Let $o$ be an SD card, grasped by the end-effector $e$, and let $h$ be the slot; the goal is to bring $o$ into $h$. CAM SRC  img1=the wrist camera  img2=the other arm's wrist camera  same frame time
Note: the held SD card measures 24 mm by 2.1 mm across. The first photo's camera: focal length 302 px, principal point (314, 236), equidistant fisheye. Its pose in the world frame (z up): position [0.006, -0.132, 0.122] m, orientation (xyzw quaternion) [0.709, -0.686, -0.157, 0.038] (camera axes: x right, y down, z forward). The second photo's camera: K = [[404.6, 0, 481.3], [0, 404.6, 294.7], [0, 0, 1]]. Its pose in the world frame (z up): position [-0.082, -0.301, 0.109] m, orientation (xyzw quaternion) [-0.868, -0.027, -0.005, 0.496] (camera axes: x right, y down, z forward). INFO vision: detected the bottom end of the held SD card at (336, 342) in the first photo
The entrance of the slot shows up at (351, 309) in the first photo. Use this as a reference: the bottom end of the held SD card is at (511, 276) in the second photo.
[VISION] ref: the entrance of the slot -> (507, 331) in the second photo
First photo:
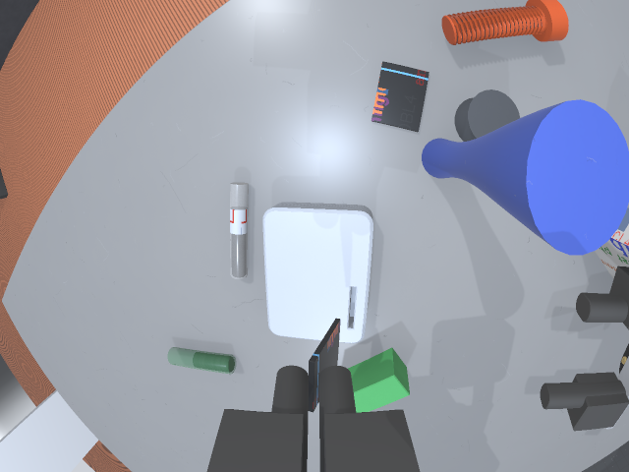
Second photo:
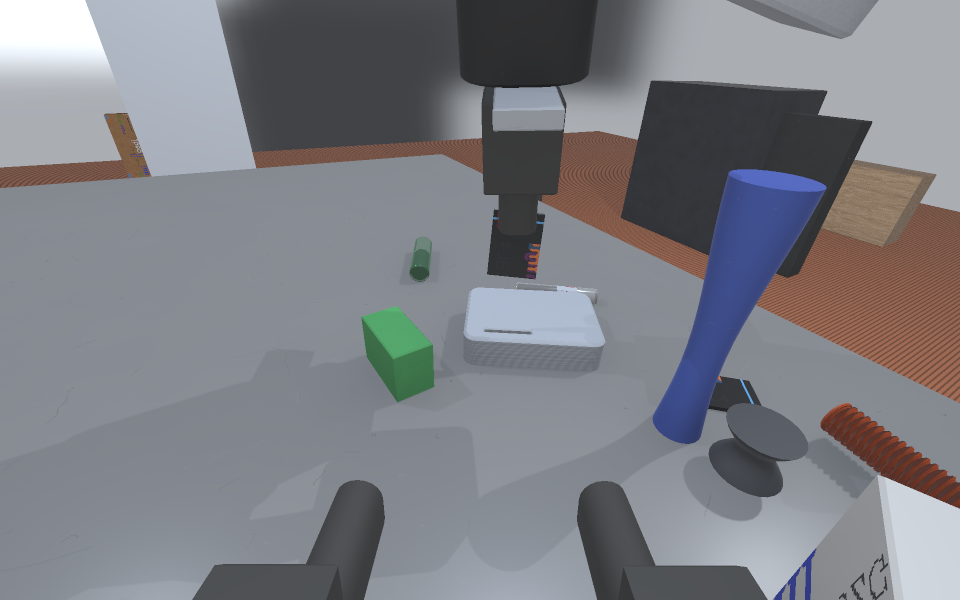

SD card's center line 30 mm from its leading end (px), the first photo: (313, 385)
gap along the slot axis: 29.8 mm
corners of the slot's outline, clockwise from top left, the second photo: (484, 328), (531, 330), (531, 333), (484, 331)
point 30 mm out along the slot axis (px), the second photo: (512, 280)
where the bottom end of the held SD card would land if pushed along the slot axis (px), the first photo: (342, 308)
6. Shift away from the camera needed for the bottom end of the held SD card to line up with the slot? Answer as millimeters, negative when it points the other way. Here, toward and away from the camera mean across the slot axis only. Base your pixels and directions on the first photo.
-0.7
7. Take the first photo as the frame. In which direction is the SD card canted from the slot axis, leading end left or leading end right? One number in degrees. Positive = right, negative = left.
10
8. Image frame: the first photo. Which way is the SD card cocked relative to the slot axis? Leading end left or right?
right
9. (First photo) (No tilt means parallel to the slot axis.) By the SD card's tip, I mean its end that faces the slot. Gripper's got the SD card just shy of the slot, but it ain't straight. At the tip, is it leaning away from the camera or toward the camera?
Away
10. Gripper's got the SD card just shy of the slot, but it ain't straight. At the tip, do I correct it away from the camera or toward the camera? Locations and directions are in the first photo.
Toward
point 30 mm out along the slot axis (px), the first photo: (347, 343)
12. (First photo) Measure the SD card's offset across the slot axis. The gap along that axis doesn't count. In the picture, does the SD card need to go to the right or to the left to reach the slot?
It needs to go to the right.
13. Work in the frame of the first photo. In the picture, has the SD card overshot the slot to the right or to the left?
It has overshot to the left.
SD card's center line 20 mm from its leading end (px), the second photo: (516, 236)
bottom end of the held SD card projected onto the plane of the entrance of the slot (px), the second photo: (507, 325)
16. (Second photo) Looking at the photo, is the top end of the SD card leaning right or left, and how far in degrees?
Right, 3°
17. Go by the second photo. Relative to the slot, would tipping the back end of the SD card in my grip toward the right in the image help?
No
